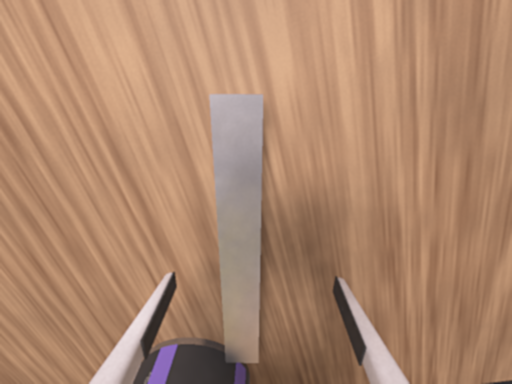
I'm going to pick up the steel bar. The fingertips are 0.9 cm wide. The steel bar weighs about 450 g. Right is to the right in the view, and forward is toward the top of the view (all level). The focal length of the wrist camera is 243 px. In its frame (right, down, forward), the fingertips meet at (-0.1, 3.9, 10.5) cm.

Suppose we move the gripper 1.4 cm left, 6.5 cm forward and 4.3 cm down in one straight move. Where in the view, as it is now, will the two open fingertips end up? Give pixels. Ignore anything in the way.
(159, 112) and (297, 115)

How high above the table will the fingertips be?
-0.5 cm

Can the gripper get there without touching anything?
No
